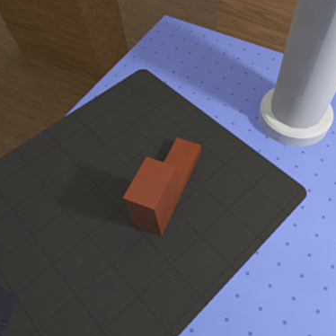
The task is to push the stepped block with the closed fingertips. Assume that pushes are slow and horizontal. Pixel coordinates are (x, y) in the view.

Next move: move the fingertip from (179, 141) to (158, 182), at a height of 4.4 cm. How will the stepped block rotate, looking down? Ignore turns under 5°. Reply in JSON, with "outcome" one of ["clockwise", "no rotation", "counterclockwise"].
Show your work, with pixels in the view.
In the view, it goes mostly down.
The center of mass is at (160, 189). Projected to the push's height, it's at (158, 182).
The push's line passes through the center of mass.
Pushing down, through the center of mass, slides it with almost no turn.
Answer: {"outcome": "no rotation"}
